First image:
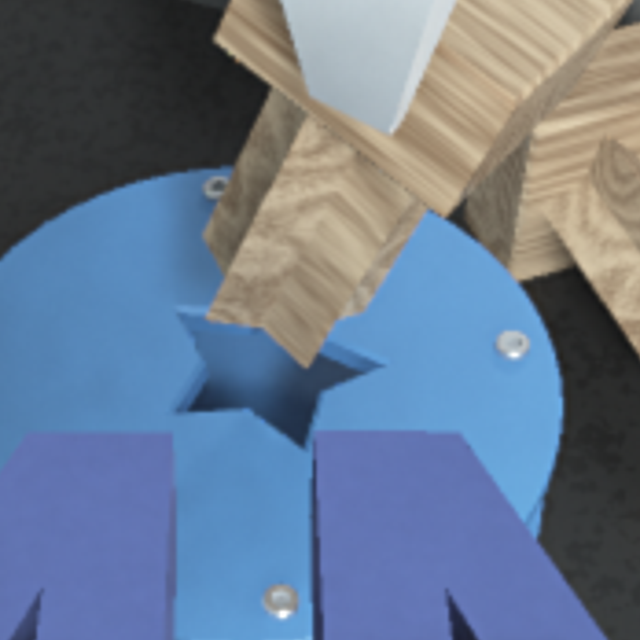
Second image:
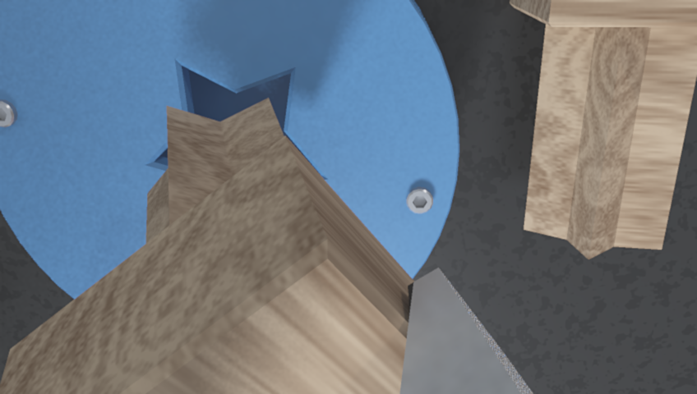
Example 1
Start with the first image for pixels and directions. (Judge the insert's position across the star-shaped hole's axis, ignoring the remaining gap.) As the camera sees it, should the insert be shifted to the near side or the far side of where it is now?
the near side
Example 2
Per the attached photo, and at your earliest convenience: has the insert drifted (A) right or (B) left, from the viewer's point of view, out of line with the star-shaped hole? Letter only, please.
A
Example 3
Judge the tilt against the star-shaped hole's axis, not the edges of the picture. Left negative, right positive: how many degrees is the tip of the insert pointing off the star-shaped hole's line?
-20°
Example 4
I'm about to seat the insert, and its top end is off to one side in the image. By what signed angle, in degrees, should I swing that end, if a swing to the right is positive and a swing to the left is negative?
-20°
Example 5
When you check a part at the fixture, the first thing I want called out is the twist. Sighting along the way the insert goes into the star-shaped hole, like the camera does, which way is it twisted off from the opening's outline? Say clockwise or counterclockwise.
counterclockwise
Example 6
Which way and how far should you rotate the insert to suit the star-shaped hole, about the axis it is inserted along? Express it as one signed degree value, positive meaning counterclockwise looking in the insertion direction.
-3°
